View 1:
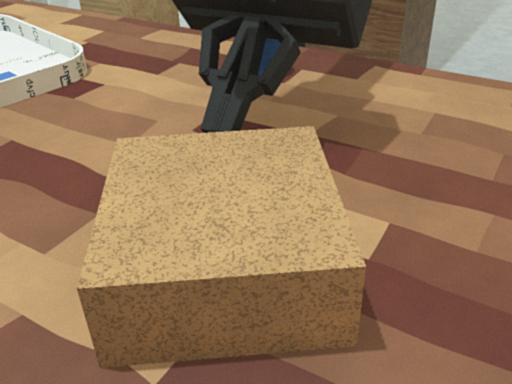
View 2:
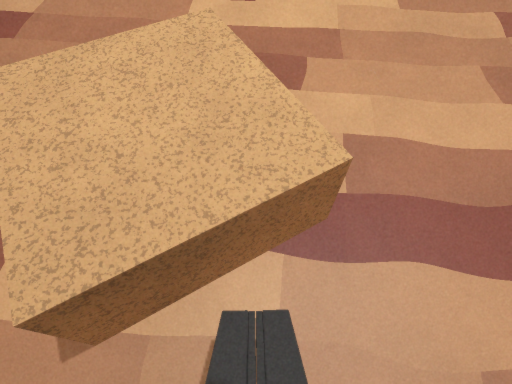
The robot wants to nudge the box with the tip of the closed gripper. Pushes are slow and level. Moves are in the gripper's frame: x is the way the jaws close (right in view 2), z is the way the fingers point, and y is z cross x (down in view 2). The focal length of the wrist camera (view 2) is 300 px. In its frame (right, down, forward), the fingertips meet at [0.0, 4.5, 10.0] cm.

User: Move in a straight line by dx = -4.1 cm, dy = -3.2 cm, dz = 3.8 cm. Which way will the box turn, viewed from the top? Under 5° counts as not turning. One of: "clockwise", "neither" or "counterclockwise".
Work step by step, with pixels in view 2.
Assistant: The push goes from [255, 327] to [157, 201].
In view 2, it goes mostly up.
The center of mass is at [162, 148]. Projected to the push's height, it's at [158, 140].
The push's line passes left of the center of mass.
Pushing up, left of the center of mass, turns it clockwise.
Answer: clockwise

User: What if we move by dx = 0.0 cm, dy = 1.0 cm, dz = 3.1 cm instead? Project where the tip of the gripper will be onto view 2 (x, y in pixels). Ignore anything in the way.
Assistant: [255, 294]

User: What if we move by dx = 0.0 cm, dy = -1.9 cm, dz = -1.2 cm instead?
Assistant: [255, 304]

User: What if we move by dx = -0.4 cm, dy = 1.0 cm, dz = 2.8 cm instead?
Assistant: [245, 298]

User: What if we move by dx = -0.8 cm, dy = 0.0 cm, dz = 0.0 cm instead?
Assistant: [231, 327]

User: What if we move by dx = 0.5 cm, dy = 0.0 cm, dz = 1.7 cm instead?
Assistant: [269, 294]

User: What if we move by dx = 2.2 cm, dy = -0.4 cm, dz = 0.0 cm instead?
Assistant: [321, 317]
